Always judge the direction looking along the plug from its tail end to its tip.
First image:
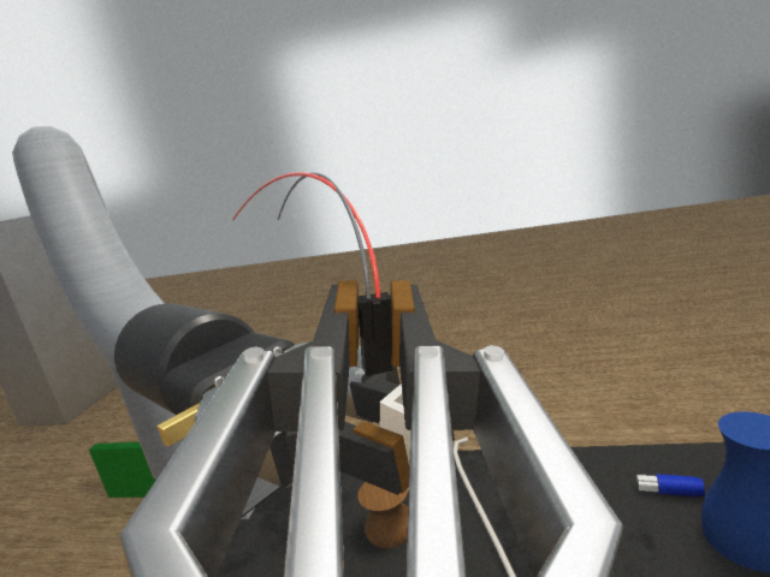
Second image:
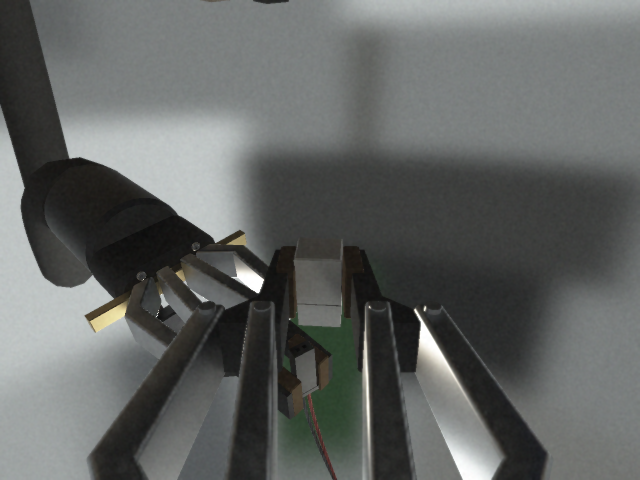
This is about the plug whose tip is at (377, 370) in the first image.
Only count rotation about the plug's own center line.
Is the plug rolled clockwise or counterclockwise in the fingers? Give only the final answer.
Counterclockwise
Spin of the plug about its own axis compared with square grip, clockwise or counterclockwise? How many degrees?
Counterclockwise, 15 deg
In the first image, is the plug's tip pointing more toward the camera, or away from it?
Away
